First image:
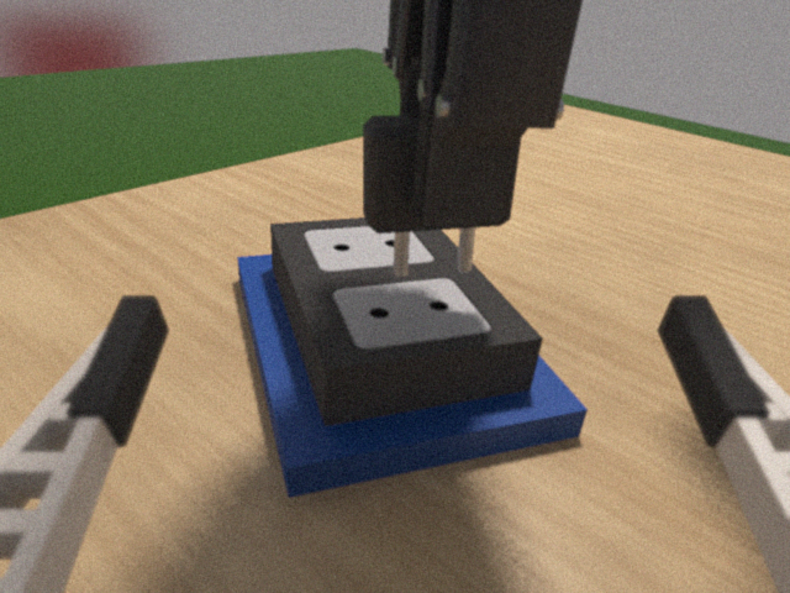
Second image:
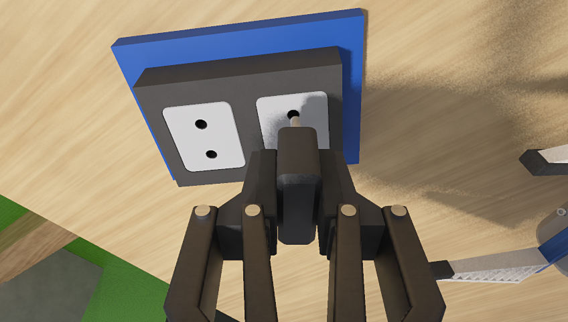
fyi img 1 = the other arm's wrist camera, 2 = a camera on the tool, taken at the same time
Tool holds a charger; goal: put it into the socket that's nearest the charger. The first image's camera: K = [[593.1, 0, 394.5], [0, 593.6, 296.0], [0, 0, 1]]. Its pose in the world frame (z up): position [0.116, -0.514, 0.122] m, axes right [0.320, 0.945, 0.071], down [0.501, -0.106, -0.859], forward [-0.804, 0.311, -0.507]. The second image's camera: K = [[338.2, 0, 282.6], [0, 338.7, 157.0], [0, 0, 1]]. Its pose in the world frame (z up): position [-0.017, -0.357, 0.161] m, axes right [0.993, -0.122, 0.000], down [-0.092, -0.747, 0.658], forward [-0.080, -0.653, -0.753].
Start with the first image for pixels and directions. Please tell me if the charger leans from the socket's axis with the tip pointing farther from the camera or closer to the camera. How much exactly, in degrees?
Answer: Farther, 1°

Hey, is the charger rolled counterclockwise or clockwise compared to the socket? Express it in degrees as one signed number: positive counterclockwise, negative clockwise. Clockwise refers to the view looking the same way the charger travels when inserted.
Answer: -7

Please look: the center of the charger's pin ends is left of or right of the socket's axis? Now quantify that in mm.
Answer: Right, 6 mm

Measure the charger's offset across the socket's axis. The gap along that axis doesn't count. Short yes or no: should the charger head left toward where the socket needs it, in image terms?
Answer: Yes

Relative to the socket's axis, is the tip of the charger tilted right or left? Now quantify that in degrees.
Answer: Right, 2°

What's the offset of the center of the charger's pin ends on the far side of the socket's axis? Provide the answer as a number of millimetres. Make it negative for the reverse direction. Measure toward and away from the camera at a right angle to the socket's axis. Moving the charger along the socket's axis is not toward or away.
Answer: 2

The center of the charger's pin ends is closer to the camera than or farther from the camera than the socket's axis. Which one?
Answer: Farther

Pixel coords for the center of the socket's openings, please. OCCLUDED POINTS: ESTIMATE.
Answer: [409, 309]

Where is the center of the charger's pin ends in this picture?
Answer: [432, 272]

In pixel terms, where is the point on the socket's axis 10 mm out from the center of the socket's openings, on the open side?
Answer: [412, 280]

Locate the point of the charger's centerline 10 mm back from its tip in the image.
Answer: [434, 240]

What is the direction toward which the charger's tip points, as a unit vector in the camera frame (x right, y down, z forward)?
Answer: [-0.03, 0.86, 0.51]

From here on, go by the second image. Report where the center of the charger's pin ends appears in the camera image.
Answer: [295, 136]

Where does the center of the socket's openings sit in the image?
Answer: [295, 131]

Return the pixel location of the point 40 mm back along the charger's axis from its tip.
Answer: [297, 208]

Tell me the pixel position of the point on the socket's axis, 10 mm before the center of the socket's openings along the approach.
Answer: [295, 144]

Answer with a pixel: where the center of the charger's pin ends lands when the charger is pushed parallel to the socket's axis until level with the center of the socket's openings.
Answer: [294, 121]

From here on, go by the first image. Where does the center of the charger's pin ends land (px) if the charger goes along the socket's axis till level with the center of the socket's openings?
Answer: [428, 307]
